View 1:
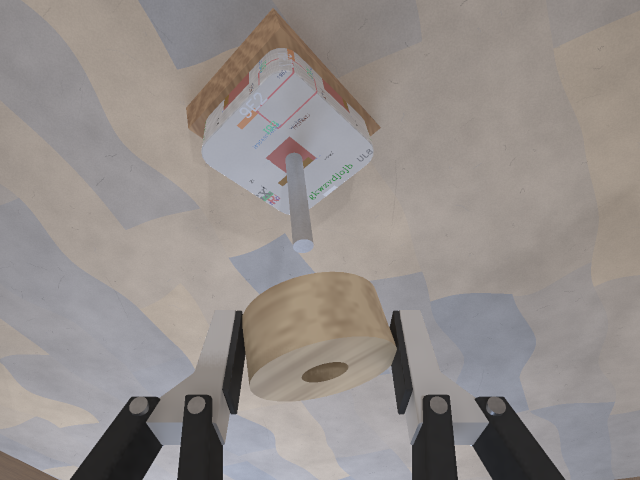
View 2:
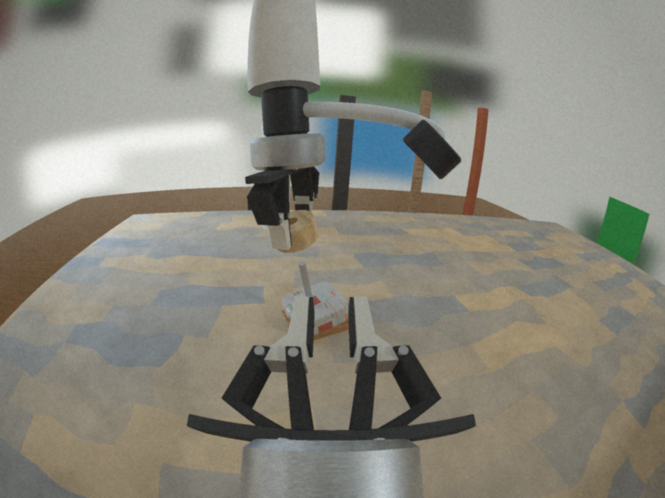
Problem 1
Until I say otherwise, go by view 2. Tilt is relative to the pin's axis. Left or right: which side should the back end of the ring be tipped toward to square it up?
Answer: Right
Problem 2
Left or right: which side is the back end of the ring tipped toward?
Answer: Left
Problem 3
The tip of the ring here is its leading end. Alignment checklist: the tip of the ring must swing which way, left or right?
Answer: left
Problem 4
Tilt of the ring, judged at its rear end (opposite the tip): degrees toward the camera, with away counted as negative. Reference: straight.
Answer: 4°
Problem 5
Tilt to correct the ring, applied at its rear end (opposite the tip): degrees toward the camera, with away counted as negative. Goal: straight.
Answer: -4°
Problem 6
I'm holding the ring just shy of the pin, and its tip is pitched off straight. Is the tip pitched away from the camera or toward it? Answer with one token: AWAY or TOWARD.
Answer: AWAY
